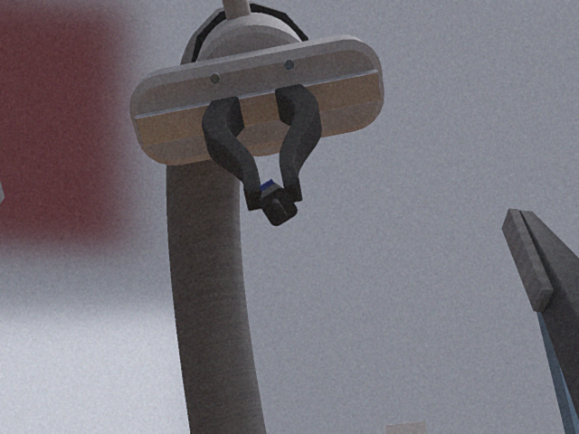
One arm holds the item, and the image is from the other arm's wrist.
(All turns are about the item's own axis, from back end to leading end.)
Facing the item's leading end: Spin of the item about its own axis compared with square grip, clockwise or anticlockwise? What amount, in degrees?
21° anticlockwise
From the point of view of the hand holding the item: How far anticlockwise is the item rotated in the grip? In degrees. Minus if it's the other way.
-21
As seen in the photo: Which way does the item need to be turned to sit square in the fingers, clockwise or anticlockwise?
clockwise
